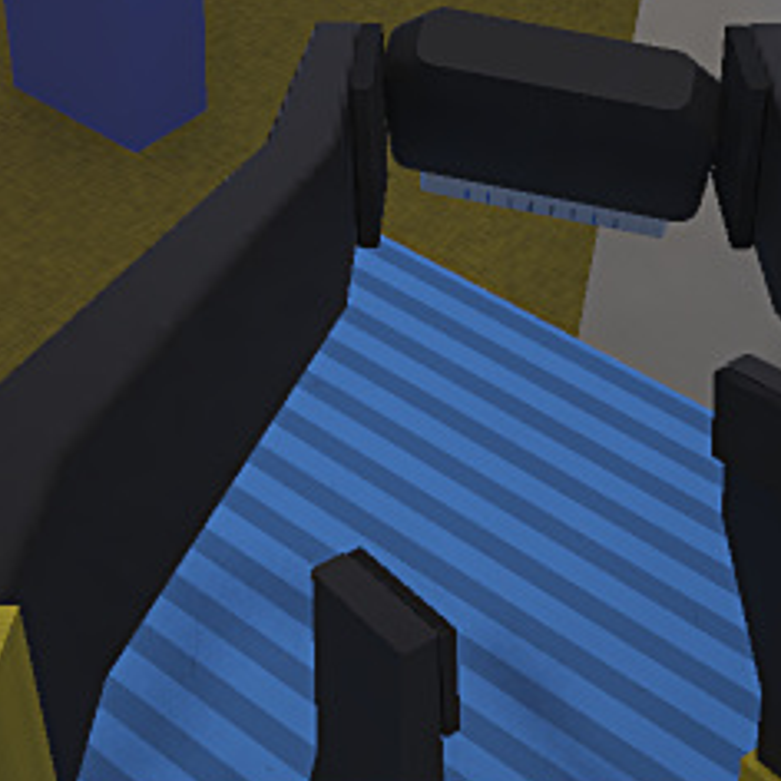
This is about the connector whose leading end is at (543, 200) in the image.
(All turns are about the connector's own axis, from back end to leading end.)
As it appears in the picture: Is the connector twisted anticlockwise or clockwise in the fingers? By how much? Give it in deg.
clockwise, 12 degrees

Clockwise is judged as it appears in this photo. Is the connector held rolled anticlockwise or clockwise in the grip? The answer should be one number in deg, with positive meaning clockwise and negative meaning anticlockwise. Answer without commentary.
12
